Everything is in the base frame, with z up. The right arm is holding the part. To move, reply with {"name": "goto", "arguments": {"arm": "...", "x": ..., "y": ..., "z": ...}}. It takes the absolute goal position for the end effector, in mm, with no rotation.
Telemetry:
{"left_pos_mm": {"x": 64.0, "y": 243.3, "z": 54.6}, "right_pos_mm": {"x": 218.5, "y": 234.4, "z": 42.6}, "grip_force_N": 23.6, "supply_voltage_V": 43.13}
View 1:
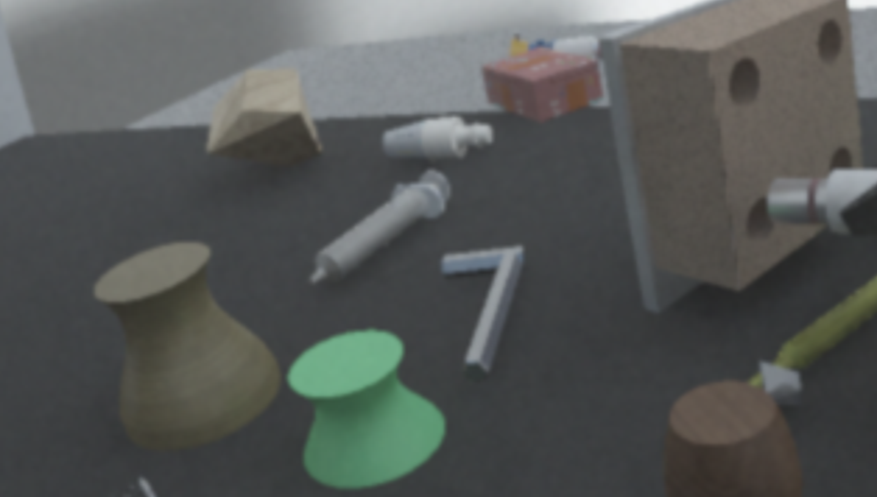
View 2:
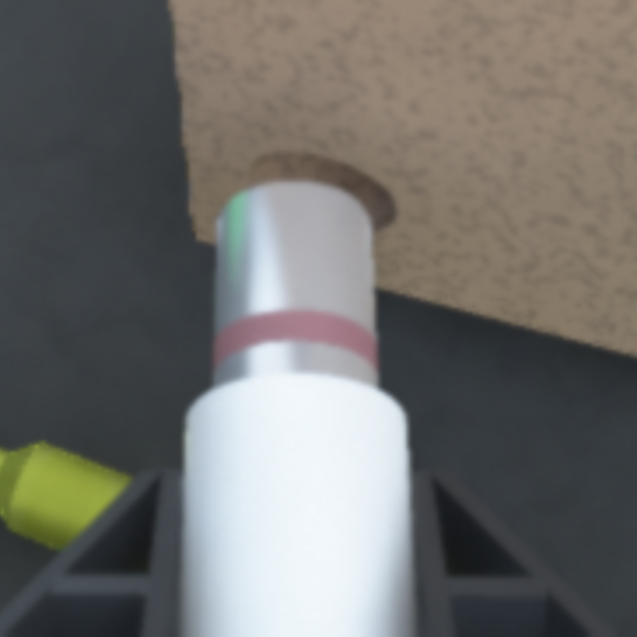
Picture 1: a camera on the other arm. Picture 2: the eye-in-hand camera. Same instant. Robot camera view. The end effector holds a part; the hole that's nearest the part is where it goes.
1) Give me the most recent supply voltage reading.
43.13 V
